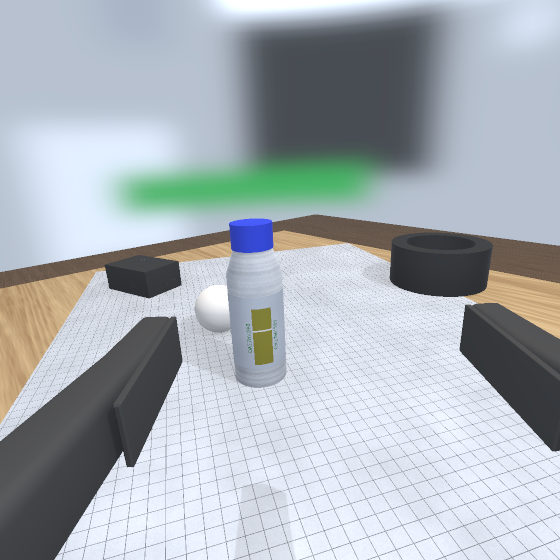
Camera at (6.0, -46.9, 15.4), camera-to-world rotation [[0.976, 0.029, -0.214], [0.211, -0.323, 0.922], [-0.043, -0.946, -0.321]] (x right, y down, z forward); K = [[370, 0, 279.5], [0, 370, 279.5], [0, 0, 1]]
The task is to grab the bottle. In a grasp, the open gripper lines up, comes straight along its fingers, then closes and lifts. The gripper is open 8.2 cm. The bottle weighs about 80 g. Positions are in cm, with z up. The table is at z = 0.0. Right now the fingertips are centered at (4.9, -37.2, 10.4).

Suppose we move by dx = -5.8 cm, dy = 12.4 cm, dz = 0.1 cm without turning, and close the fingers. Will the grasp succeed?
No
